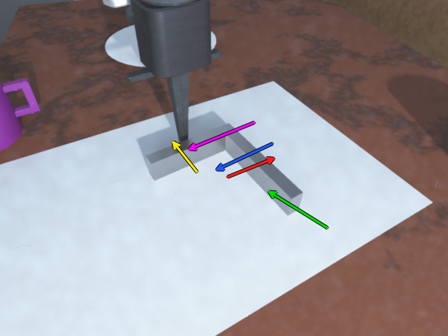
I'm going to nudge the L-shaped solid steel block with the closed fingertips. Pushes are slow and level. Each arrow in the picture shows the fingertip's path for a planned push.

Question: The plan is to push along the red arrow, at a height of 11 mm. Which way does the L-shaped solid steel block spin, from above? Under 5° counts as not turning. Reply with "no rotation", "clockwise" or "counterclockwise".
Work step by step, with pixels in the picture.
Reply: The push goes from (227, 176) to (273, 158).
In the picture, it goes mostly right.
The center of mass is at (226, 159).
The push's line passes below the center of mass.
Pushing right, below the center of mass, turns it counterclockwise.
Answer: counterclockwise
